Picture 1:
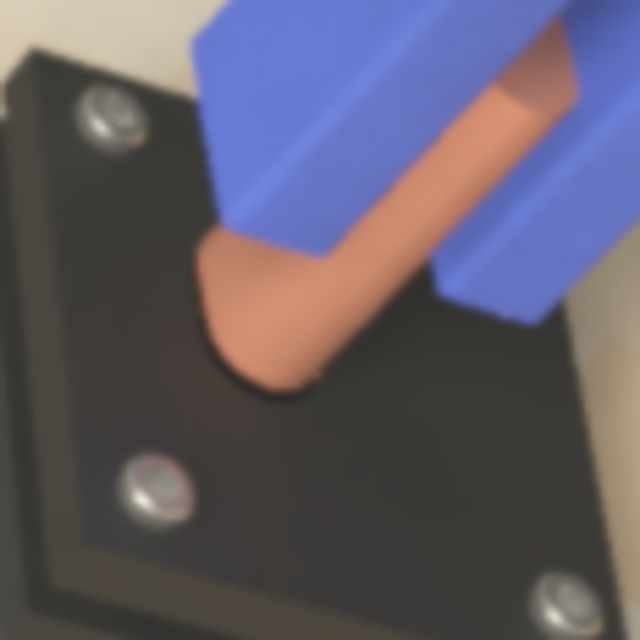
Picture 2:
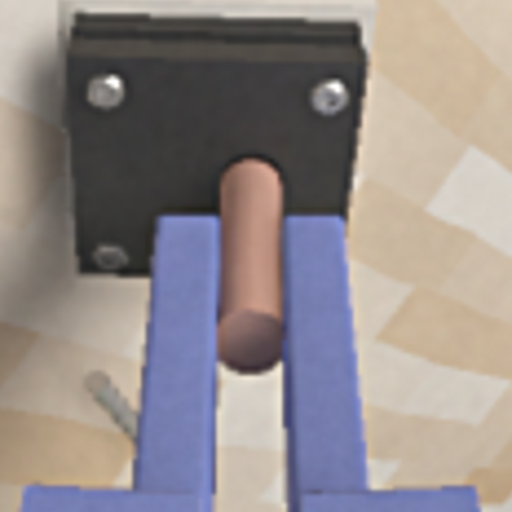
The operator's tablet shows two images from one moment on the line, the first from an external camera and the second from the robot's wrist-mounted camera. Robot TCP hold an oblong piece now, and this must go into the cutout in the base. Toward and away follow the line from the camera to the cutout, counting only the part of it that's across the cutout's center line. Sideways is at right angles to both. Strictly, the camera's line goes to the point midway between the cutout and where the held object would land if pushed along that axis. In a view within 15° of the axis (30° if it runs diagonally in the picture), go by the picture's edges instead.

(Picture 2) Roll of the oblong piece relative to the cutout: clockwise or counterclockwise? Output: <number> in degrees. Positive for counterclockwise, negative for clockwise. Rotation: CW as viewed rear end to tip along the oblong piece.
3

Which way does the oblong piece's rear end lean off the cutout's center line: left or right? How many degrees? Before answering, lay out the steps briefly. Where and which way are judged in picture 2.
Tip at (250, 194)
30 mm back along its center line: (250, 338)
If it were straight, that would be at (260, 339)
The difference has a component of 10.4 px left
At about 7.56 px/mm, that's 10.4 / 7.56 = 1.4 mm
Its rear end leans asin(1.4 / 30) = 3° that way, so its tip points right
=> left, 3°
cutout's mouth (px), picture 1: (255, 321)
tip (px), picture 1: (256, 309)
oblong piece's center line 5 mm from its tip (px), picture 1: (297, 266)
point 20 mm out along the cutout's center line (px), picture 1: (411, 142)
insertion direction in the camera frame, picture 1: [-0.54, 0.69, 0.49]
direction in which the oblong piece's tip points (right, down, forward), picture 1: [-0.58, 0.67, 0.47]
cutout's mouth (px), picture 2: (250, 189)
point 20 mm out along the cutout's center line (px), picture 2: (256, 281)
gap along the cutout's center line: 0.4 mm
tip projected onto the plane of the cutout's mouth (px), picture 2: (250, 193)
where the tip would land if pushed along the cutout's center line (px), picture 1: (254, 312)

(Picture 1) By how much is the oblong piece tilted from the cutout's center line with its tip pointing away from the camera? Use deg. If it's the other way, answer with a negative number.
-2
